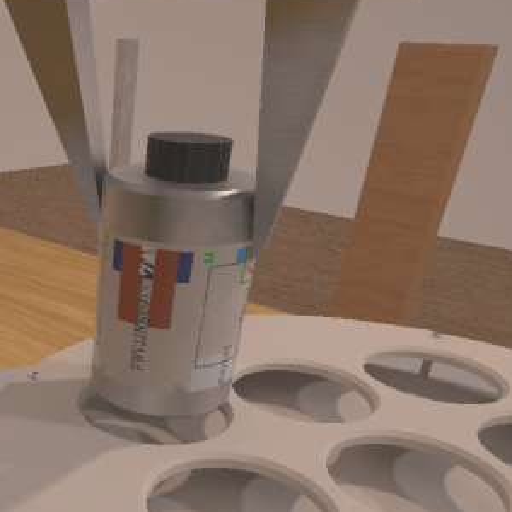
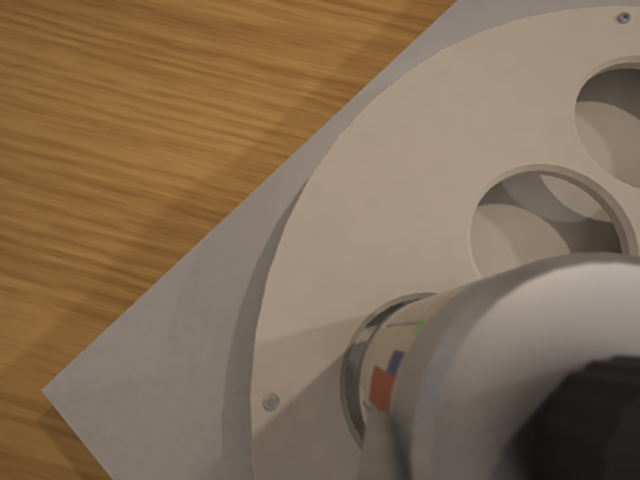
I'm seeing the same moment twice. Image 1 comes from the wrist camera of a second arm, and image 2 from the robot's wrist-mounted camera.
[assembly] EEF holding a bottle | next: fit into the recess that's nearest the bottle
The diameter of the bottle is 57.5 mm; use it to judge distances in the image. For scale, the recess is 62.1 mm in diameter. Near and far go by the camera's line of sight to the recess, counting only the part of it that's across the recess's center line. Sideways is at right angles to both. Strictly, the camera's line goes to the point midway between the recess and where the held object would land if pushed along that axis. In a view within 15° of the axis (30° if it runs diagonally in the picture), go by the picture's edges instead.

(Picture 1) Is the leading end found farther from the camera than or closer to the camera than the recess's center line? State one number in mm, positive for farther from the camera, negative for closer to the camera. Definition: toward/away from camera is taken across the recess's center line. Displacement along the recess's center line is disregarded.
1
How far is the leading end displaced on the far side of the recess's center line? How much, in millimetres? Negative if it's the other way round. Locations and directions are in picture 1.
1
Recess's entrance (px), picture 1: (154, 404)
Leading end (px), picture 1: (159, 386)
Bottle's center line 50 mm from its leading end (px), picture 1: (174, 267)
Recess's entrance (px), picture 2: (433, 386)
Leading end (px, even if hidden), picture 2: (442, 386)
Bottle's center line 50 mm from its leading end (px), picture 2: (517, 419)
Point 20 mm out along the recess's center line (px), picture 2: (451, 395)
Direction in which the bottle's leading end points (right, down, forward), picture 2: [-0.01, 0.25, 0.97]
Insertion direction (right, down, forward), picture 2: [0.00, 0.25, 0.97]
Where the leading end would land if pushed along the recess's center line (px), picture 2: (435, 383)
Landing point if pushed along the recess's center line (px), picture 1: (157, 404)
